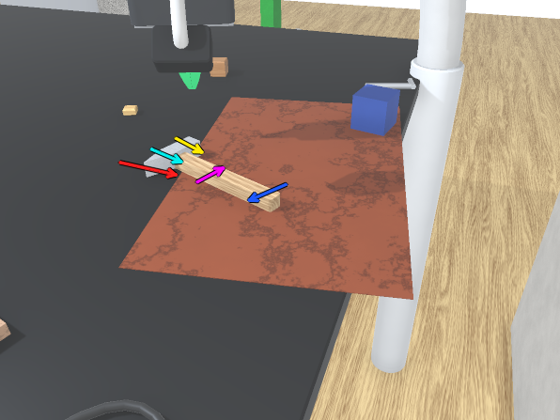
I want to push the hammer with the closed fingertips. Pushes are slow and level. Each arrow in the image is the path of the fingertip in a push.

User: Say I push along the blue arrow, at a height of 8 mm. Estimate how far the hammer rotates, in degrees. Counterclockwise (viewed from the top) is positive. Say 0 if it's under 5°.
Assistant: -13
